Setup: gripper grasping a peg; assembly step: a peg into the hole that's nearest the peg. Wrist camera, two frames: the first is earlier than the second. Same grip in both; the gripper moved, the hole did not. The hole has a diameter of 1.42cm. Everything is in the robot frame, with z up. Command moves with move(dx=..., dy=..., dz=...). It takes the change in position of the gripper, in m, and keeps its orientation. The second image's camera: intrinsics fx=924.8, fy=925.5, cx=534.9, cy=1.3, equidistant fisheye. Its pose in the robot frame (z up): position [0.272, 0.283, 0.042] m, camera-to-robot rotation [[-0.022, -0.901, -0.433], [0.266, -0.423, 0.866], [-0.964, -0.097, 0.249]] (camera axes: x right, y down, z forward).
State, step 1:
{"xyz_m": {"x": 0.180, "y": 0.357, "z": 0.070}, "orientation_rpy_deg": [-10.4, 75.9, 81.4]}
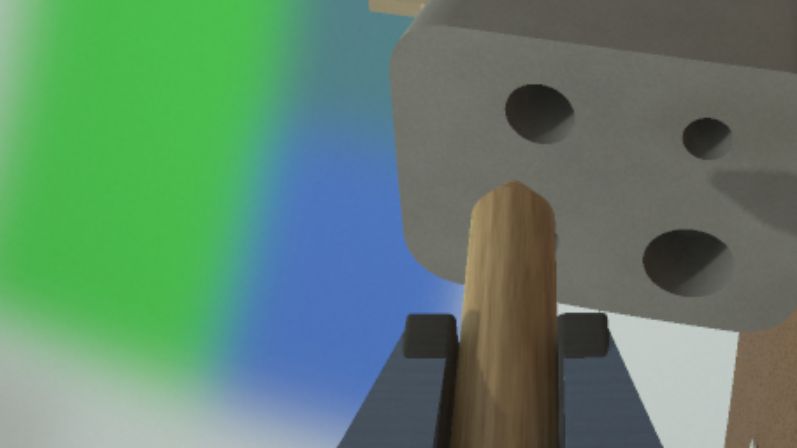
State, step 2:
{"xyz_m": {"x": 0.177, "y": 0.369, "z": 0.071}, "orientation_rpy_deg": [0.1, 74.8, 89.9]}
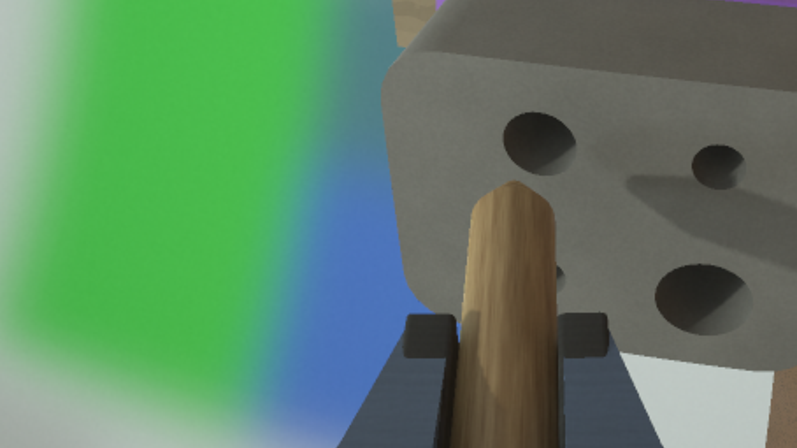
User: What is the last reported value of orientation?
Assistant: [0.1, 74.8, 89.9]

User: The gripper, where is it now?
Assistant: {"x": 0.177, "y": 0.369, "z": 0.071}
